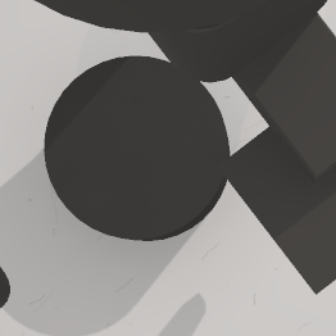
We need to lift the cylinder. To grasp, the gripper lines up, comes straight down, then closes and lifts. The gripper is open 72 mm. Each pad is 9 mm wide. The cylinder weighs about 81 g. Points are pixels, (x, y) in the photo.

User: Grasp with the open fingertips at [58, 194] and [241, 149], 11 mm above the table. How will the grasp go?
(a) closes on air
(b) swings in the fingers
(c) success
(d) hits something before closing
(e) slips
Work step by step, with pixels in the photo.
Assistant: Way in: clear.
The fingers overlap it by 15 mm from their tips.
Width at the pads: 65 mm
Once gripped, the pads press on it about 5° from head-on.
Weight: about 81 g
Center of mass: [141, 152], 8 mm horizontally from the middle of where it's gripped
The pads can hold that.
Answer: c
